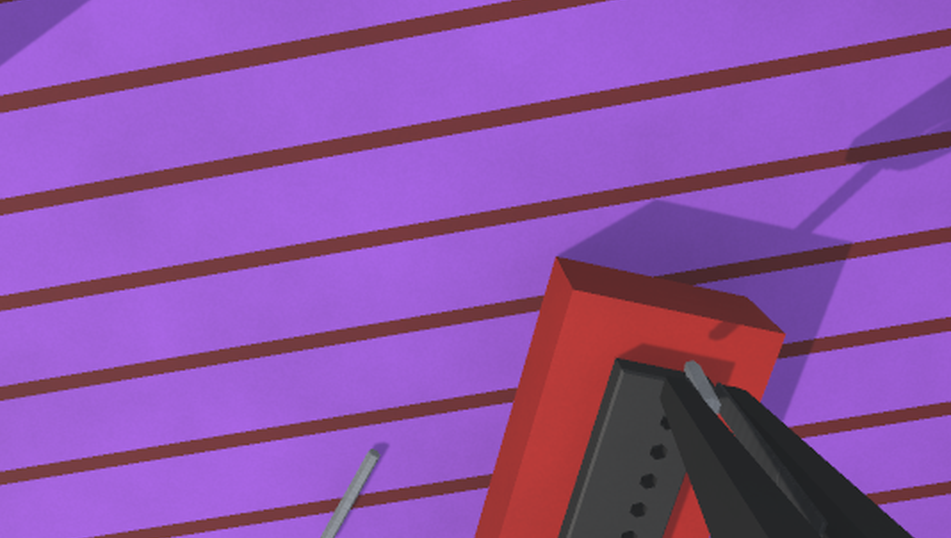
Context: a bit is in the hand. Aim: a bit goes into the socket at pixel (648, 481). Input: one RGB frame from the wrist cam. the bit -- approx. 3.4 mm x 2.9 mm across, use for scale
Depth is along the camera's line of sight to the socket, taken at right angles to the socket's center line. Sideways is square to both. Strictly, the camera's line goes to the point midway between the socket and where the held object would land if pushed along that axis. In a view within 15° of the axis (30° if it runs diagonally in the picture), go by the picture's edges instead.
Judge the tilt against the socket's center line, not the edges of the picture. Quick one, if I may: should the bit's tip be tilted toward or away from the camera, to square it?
Toward

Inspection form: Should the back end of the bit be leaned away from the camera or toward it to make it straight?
The back end should be leaned 20° away from the camera.

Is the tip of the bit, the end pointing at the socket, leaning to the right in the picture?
Yes

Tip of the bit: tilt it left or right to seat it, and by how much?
Left by 4°

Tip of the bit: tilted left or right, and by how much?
Right by 4°

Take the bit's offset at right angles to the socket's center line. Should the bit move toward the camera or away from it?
away

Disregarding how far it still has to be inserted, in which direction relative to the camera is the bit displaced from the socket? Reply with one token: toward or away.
toward

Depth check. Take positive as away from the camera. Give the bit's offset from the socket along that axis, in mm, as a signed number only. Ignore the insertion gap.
-21

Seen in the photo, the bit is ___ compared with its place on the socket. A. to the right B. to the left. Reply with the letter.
A

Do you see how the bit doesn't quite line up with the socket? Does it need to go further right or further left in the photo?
It needs to go further left.

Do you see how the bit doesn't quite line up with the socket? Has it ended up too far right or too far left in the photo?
It's ended up too far right.
